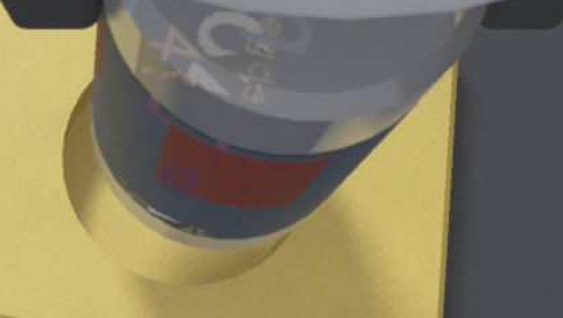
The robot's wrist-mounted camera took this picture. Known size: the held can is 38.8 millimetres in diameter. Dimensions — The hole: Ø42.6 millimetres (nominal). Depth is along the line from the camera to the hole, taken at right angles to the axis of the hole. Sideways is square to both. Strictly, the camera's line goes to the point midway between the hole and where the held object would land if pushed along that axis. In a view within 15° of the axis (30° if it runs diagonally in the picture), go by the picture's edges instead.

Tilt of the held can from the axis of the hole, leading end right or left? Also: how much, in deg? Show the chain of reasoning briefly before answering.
Leading end at [218, 124]
30 mm back along its center line: [248, 57]
If it were straight, that would be at [259, 59]
The difference has a component of 10.7 px left
At about 7.82 px/mm, that's 10.7 / 7.82 = 1.4 mm
Its top leans asin(1.4 / 30) = 3° that way, so its leading end points right
Answer: Right, 3 deg

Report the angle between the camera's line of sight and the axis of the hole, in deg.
17 deg

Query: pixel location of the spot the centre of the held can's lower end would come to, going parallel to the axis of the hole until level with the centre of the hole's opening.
[197, 158]
